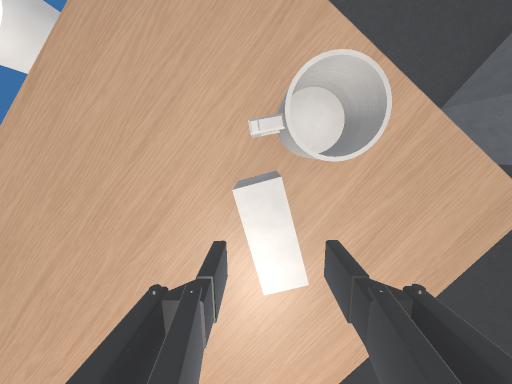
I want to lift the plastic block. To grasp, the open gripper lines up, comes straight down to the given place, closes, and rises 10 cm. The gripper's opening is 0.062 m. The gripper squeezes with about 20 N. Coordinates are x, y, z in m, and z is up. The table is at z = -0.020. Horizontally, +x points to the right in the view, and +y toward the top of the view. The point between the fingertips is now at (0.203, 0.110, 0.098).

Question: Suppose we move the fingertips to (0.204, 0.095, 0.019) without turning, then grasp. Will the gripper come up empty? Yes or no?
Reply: No
